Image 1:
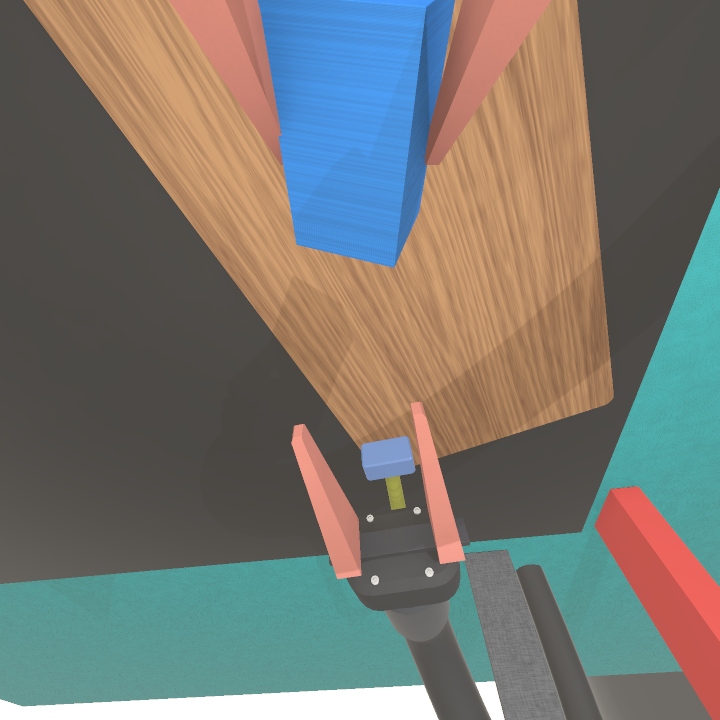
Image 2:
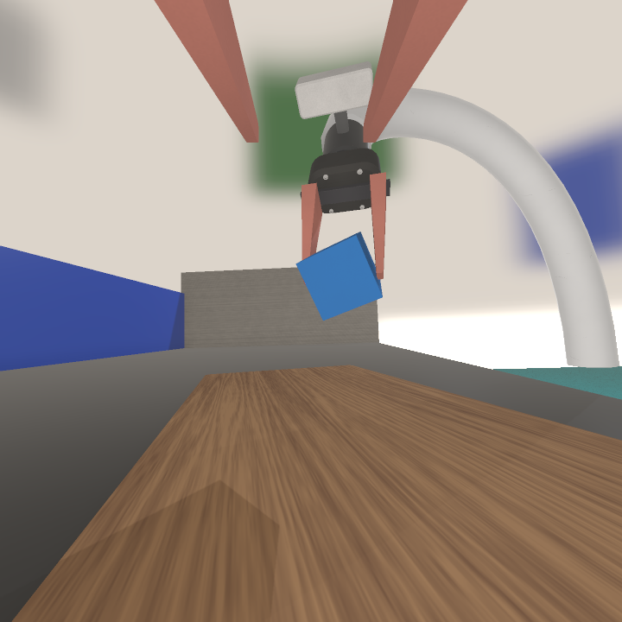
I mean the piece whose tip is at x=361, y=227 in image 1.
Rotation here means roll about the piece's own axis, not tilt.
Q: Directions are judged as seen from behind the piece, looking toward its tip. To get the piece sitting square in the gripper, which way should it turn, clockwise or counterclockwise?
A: Counterclockwise
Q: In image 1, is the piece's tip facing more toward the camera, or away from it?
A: Away
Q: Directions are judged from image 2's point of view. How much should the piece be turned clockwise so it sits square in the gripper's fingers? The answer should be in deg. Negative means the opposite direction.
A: 19
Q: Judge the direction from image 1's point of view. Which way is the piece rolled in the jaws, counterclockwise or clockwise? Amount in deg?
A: Clockwise, 19°
